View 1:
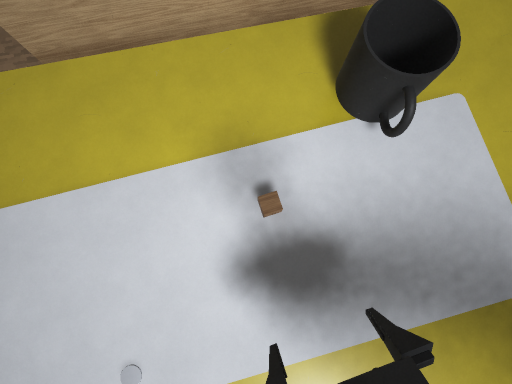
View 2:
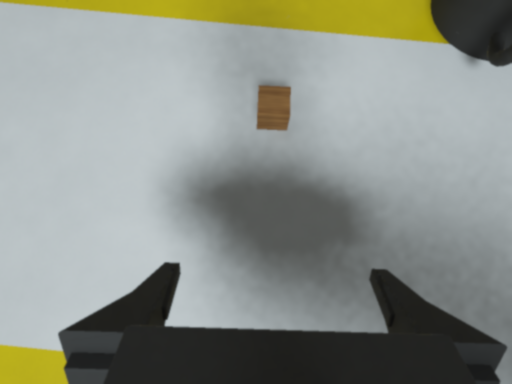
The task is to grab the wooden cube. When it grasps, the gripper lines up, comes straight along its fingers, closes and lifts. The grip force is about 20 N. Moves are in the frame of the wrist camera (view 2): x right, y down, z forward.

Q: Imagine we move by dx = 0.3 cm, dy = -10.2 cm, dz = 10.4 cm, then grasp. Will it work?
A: Yes.

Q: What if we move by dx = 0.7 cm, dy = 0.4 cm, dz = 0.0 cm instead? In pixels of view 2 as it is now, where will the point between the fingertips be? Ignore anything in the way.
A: (292, 280)

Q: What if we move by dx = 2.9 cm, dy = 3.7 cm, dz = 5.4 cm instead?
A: (323, 316)

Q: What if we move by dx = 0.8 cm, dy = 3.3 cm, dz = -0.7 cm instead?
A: (297, 361)
